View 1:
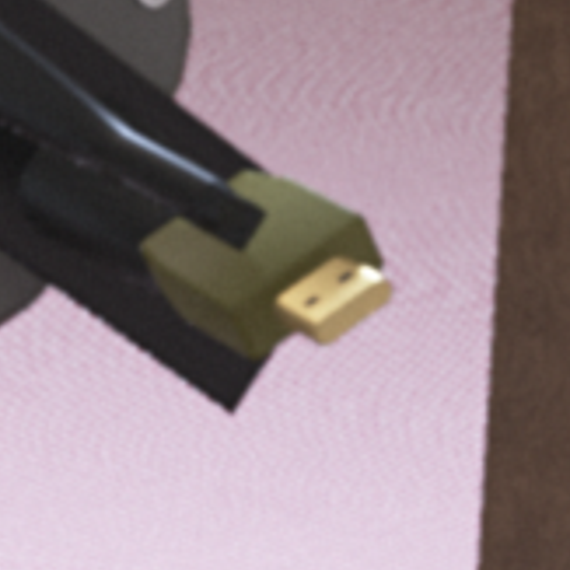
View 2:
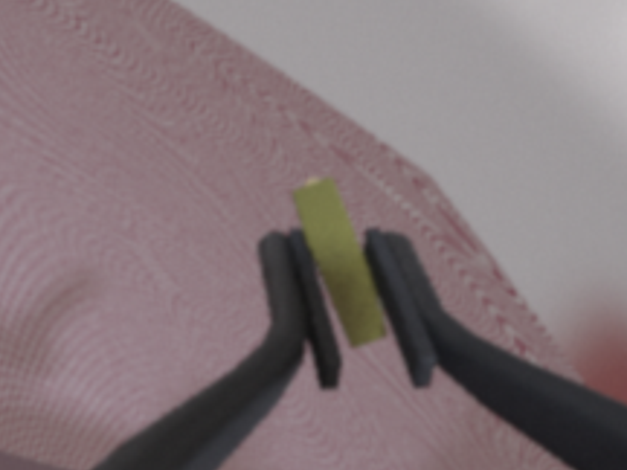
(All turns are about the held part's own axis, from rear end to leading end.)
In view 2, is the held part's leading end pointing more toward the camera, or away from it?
Away
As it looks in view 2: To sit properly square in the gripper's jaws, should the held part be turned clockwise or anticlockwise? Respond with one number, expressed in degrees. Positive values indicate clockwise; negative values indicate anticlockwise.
25
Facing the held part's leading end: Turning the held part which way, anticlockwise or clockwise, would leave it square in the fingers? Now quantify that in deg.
25 degrees anticlockwise
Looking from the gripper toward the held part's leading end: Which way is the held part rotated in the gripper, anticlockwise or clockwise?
Anticlockwise
